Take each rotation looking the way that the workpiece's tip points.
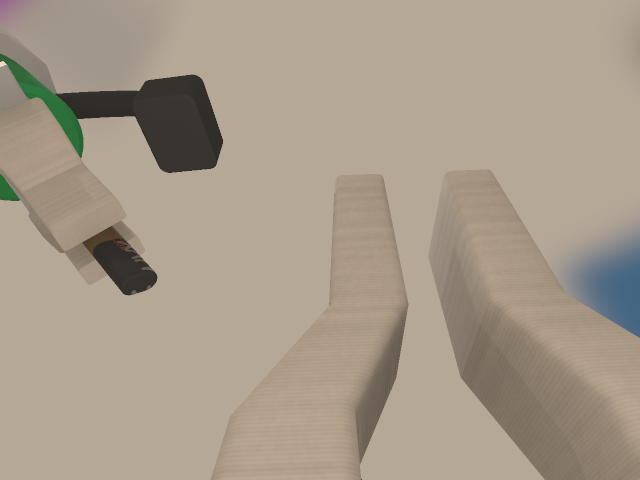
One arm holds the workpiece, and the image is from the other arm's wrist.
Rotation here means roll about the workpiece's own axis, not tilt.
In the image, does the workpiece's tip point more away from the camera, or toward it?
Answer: toward

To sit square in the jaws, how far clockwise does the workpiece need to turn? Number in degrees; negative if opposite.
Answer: 22
